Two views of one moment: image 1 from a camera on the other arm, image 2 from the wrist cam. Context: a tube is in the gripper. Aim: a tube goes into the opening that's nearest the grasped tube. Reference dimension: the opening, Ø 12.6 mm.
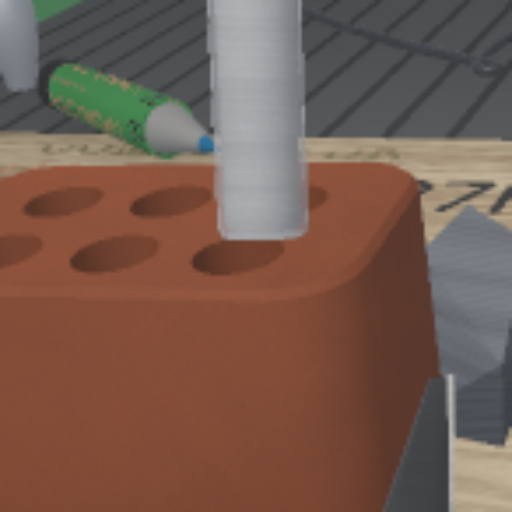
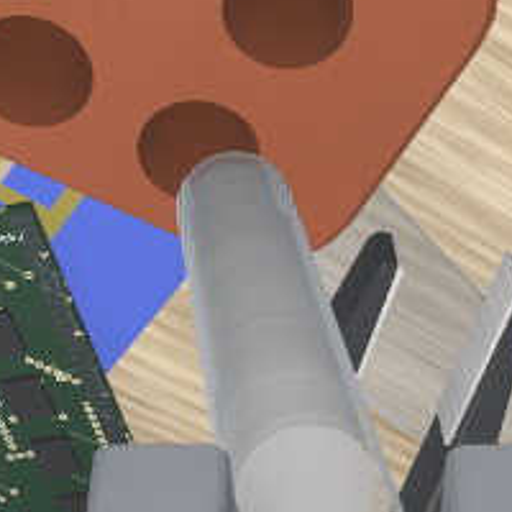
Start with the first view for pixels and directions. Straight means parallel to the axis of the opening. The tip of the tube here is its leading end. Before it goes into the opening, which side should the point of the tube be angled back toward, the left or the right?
It should be angled back toward the right.
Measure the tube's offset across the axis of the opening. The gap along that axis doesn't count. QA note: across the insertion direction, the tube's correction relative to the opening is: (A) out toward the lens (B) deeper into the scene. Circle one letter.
B
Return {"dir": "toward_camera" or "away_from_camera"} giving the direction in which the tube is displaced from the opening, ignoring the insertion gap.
{"dir": "toward_camera"}
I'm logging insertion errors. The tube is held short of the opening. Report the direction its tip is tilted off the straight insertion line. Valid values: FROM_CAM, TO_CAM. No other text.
TO_CAM
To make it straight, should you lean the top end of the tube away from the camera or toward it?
toward
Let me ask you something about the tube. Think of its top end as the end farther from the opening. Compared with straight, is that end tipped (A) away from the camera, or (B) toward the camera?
A
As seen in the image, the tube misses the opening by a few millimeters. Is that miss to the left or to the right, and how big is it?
To the right, 3.8 mm
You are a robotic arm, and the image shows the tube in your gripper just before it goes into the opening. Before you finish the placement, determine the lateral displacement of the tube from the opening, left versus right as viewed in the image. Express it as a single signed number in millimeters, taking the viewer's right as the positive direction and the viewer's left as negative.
+3.8 mm
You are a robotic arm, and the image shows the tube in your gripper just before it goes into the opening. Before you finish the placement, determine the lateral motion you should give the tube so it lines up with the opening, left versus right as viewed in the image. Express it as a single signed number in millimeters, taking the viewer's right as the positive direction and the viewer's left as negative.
-3.8 mm
